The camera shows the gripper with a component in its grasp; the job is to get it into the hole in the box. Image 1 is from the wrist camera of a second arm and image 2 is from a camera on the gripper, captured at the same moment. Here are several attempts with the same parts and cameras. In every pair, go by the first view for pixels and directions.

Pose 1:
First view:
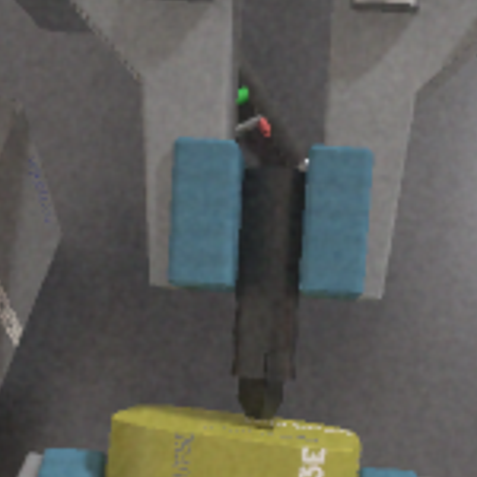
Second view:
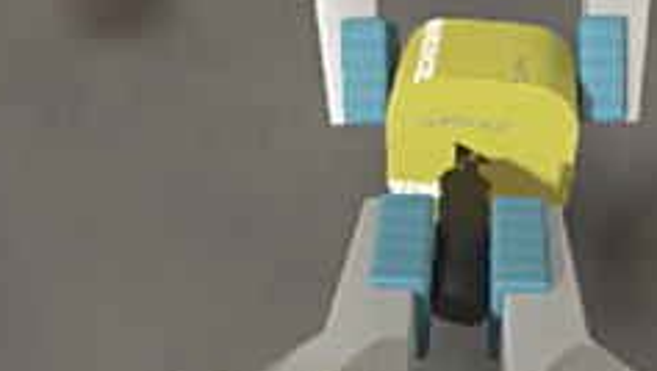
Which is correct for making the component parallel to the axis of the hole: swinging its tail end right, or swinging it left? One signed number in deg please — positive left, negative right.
-3

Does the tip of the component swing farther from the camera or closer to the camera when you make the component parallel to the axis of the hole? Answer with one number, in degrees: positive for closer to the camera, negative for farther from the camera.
0

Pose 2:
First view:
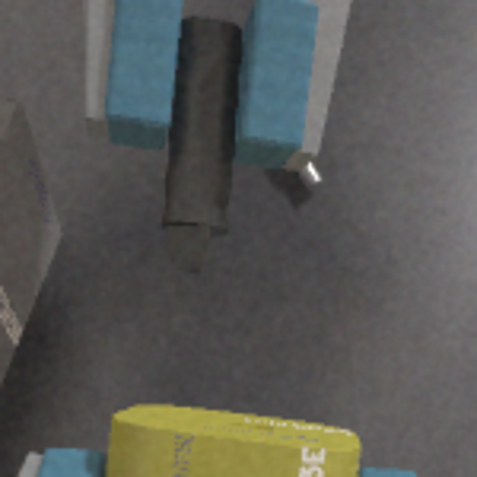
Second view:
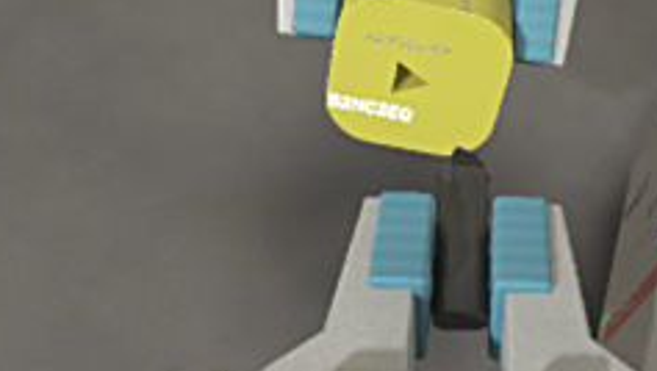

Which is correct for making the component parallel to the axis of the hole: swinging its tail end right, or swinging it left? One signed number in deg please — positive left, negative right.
-2

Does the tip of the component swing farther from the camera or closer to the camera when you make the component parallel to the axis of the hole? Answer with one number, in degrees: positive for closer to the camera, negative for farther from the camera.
-9

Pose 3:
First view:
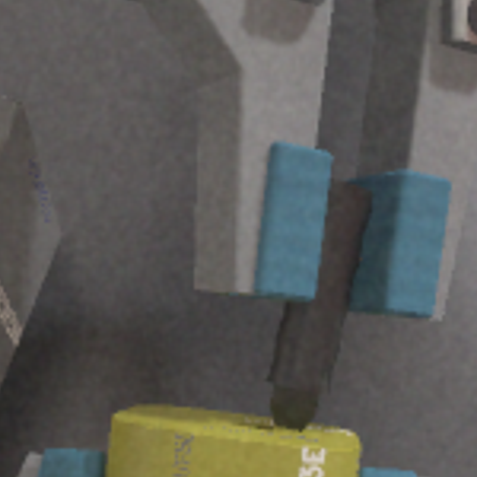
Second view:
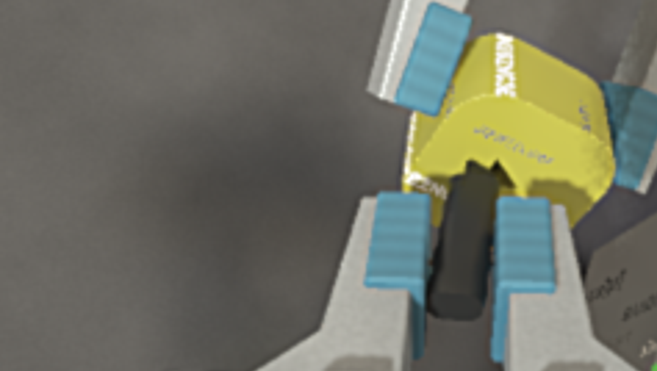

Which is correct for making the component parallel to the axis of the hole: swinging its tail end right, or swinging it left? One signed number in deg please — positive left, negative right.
6

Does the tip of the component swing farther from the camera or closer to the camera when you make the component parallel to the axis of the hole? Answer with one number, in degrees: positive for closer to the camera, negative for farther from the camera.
0

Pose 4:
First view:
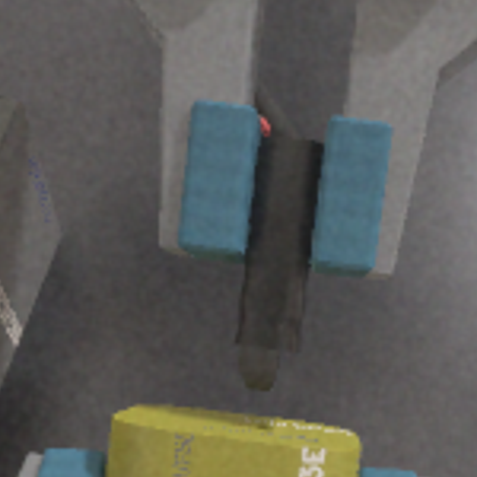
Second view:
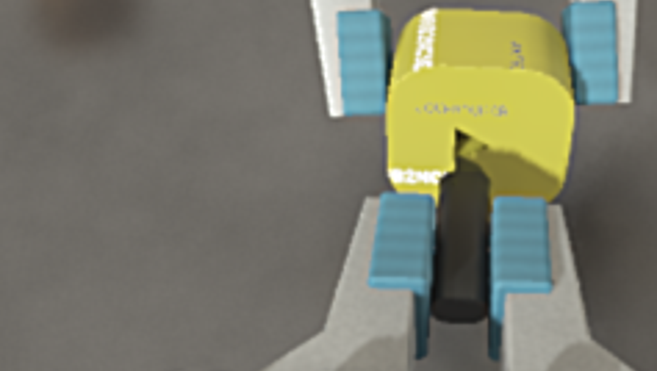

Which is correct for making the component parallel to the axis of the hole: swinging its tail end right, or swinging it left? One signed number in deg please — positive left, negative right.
0

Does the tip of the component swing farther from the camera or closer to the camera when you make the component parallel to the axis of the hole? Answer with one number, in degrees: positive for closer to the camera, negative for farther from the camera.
0
